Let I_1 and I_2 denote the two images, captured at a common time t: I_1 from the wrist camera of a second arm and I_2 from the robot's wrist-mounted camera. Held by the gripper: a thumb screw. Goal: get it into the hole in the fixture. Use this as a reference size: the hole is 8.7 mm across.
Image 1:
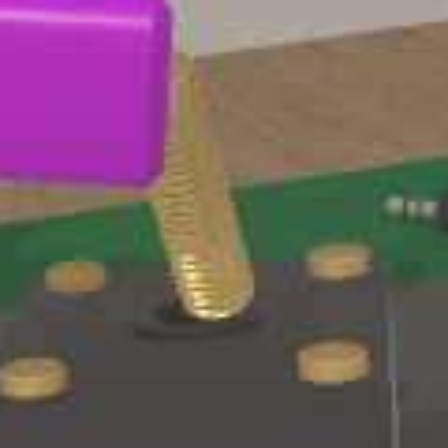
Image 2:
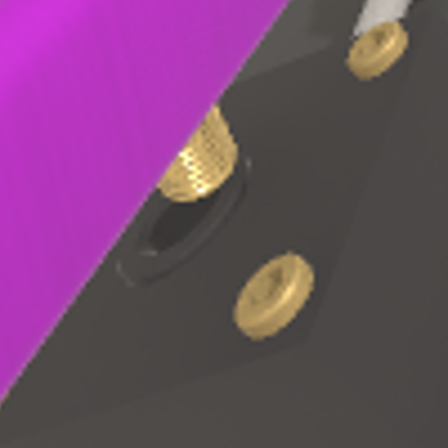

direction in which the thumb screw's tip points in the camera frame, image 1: [0.30, 0.70, 0.64]
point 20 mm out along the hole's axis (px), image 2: [55, 87]
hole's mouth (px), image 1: [196, 310]
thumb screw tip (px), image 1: [219, 295]
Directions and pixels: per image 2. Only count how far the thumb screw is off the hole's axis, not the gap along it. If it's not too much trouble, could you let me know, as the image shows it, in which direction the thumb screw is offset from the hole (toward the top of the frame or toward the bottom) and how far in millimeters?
Toward the top of the frame, 3.8 mm
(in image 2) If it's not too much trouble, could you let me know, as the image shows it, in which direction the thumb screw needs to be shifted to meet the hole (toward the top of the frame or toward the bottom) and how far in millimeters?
Toward the bottom of the frame, 3.8 mm
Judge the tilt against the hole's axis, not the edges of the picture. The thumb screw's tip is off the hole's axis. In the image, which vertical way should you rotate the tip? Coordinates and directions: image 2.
Up
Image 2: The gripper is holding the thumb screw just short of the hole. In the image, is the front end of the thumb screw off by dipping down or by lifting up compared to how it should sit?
down
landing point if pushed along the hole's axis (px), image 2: [211, 181]
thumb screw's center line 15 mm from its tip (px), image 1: [187, 187]
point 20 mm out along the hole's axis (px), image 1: [182, 127]
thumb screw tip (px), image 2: [198, 168]
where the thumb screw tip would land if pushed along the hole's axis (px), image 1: [221, 315]
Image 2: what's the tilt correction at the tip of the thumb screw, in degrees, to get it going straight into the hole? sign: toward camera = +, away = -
+24°
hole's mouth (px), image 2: [181, 210]
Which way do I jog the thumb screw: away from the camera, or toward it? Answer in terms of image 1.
away
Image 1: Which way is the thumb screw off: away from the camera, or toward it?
toward
